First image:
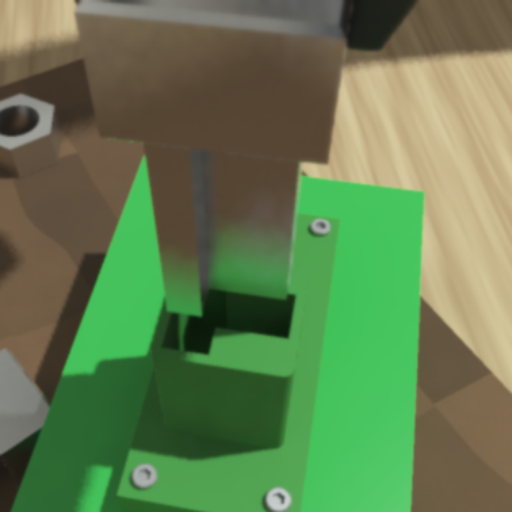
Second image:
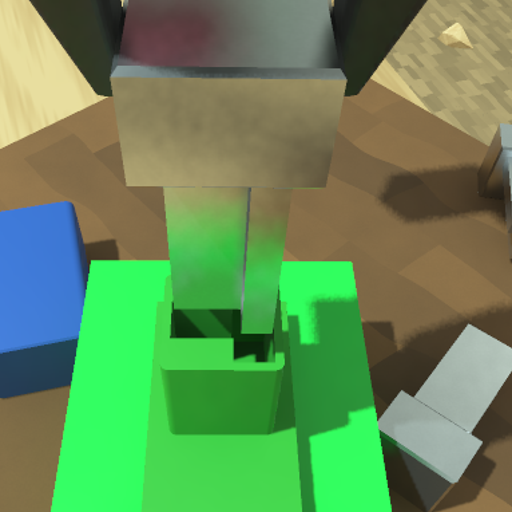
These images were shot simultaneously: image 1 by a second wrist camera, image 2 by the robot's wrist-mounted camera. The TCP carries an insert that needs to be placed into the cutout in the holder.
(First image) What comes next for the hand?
It's lined up and straight, so push it straight in.
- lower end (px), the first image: (234, 274)
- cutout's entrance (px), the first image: (233, 307)
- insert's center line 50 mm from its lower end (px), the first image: (232, 58)
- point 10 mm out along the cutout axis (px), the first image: (233, 278)
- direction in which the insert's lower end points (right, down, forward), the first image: [0.01, 0.56, 0.83]
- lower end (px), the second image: (222, 294)
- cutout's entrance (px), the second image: (222, 319)
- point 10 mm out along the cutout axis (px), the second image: (222, 294)
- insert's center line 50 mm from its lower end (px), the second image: (226, 107)
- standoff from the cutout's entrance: 11 mm
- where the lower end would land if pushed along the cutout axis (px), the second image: (222, 321)
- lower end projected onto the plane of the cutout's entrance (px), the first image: (234, 305)
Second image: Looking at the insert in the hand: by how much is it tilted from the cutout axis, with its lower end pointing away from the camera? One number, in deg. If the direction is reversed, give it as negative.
0
